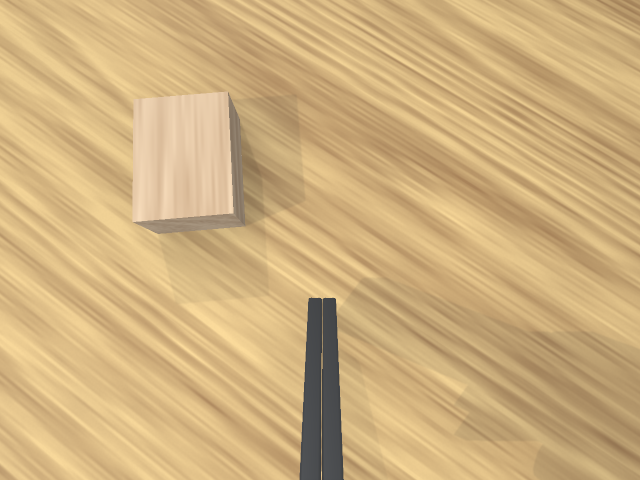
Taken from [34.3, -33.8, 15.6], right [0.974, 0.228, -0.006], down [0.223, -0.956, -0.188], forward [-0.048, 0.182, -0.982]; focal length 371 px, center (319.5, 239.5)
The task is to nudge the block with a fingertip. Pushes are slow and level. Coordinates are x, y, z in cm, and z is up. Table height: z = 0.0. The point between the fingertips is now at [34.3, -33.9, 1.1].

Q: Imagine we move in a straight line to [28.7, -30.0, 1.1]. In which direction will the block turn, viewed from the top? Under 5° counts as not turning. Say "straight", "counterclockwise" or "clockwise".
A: straight

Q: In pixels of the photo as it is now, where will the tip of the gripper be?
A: [209, 188]
